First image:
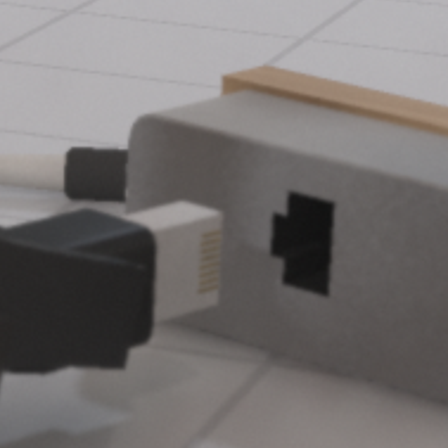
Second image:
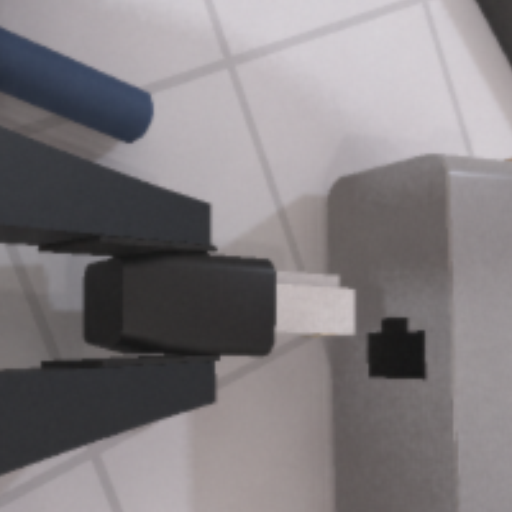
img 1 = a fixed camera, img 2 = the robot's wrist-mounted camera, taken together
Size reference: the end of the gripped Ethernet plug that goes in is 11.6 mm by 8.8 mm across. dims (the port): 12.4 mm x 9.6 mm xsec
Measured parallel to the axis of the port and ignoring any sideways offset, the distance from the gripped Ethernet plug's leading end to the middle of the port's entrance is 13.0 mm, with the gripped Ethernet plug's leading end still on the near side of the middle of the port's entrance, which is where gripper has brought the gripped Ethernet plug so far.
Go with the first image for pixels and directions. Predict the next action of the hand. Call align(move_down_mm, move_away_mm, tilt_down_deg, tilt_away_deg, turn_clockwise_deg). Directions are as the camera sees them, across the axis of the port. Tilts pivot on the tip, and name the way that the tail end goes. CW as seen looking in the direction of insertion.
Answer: align(2.9, -6.0, 1, -3, 0)
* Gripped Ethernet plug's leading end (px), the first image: (201, 252)
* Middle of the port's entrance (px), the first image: (308, 243)
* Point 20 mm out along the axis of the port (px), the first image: (207, 275)
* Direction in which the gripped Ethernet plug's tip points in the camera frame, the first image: [0.63, -0.15, 0.76]
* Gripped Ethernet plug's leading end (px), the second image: (329, 313)
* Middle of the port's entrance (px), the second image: (395, 355)
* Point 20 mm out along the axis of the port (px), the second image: (293, 359)
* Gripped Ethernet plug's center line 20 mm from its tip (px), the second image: (217, 307)
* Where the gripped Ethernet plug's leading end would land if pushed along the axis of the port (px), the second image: (394, 312)
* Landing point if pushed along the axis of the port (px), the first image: (266, 232)

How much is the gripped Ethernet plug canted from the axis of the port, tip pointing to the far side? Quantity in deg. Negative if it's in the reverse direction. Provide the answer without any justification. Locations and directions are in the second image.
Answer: 0
